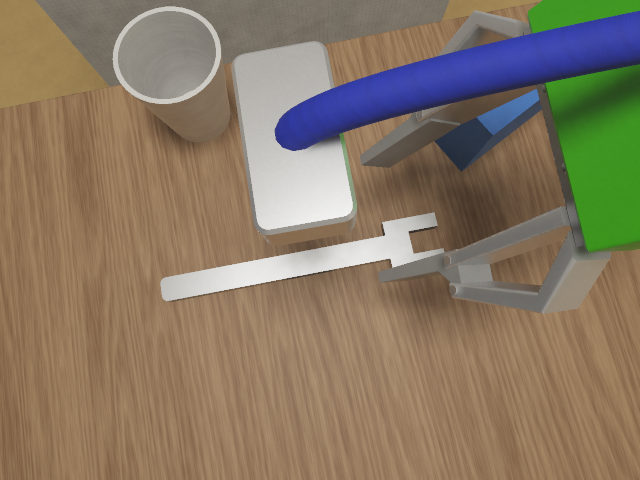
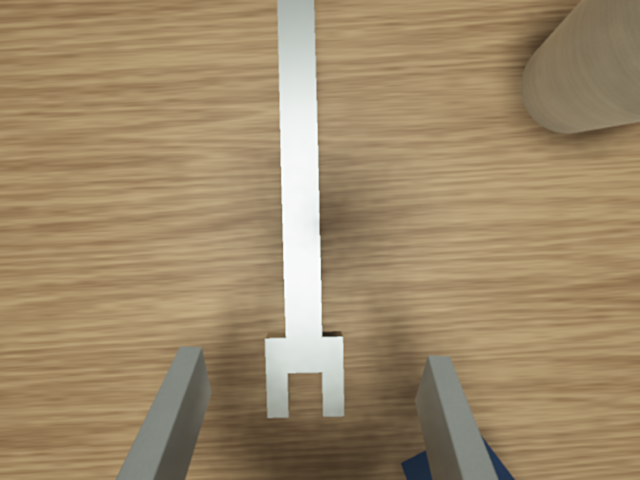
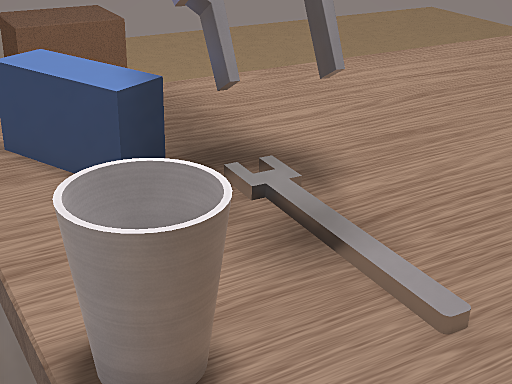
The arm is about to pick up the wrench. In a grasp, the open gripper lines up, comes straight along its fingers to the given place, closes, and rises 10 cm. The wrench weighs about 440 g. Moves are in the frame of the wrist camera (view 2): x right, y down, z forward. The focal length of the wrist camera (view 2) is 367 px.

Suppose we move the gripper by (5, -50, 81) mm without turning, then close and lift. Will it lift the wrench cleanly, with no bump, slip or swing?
Yes

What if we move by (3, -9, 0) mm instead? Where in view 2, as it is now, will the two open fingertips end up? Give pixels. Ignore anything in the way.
(214, 342) and (428, 350)

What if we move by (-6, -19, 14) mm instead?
(203, 304) and (394, 311)

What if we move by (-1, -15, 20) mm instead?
(221, 313) and (405, 320)

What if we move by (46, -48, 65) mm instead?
(338, 229) and (477, 234)
